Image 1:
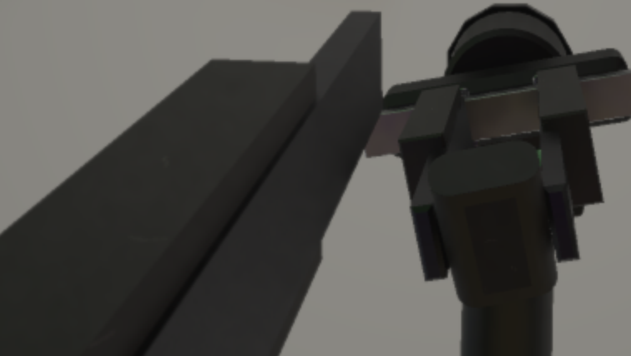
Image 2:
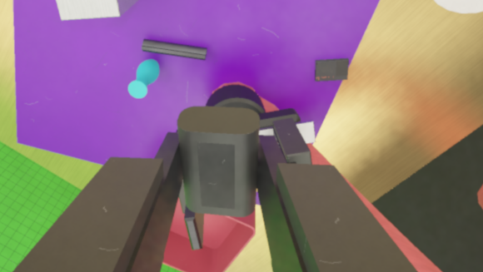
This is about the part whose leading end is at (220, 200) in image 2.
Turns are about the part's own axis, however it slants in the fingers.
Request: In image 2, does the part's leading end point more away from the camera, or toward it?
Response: Away
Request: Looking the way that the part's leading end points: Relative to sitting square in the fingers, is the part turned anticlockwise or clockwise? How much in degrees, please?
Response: 5.5° clockwise
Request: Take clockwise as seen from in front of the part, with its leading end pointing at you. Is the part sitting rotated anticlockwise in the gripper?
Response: Yes
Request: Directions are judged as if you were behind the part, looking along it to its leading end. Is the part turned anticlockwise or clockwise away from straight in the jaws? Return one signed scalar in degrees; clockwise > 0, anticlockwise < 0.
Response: +5.5
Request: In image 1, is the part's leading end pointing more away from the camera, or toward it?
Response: Toward
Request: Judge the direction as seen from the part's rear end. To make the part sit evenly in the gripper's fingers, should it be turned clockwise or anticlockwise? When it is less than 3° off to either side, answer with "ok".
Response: Anticlockwise
